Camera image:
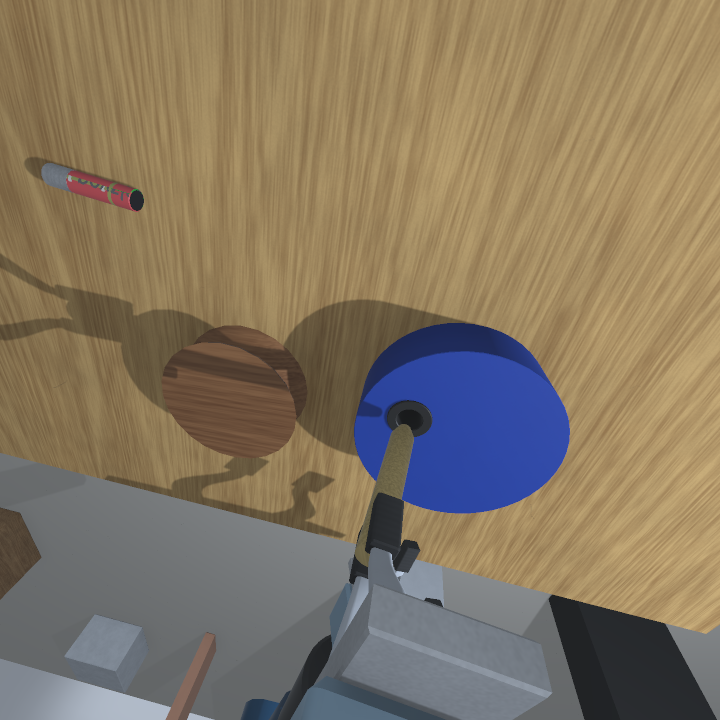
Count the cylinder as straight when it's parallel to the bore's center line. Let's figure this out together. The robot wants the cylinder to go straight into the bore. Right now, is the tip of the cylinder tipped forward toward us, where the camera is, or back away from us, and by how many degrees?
Back away from us, 2 degrees.

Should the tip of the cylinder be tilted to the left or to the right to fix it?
The tip should be tilted to the left.

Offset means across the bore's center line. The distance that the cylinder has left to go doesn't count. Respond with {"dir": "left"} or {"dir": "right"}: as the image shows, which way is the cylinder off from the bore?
{"dir": "left"}

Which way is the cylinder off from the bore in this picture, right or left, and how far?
Left, 2 mm
